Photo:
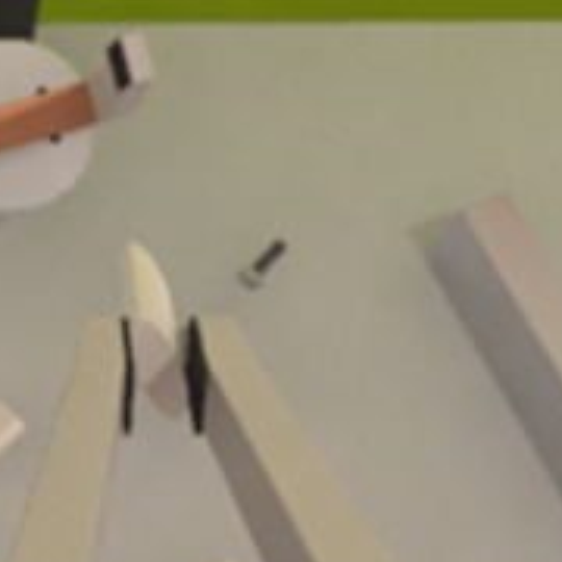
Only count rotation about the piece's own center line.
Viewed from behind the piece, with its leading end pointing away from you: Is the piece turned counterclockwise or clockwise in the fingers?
counterclockwise
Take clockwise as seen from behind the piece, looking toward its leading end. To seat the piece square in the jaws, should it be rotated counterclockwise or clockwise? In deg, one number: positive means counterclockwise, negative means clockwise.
-22
